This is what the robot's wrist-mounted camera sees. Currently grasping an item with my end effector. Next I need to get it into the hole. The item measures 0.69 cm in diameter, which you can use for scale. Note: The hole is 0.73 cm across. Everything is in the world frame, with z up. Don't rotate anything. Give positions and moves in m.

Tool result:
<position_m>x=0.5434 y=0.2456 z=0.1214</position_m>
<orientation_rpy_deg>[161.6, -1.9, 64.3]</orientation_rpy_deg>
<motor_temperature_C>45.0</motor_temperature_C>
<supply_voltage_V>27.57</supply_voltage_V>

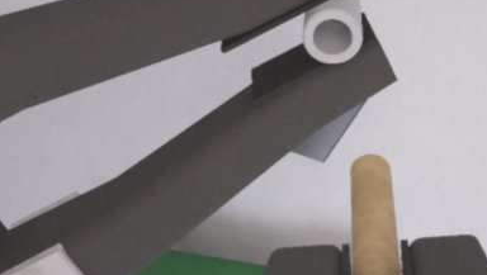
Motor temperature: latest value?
45.0 C

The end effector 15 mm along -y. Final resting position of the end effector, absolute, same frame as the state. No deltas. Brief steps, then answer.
Now at x=0.5434 y=0.2456 z=0.1214
Move by x=0.0000 y=-0.0150 z=0.0000
x: 0.5434 + 0.0000 = 0.5434
y: 0.2456 - 0.0150 = 0.2306
z: 0.1214 + 0.0000 = 0.1214
=> x=0.5434 y=0.2306 z=0.1214
